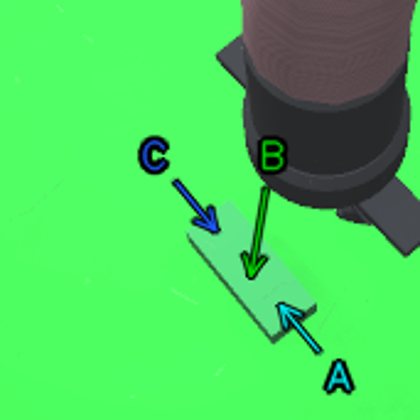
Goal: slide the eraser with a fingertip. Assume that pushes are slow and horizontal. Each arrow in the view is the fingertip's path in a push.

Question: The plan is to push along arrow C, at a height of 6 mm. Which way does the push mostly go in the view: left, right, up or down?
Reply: down

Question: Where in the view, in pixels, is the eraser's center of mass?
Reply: [251, 271]

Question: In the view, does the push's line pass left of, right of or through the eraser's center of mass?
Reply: Through it

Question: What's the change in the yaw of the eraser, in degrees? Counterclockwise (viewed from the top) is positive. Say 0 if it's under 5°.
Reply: 0
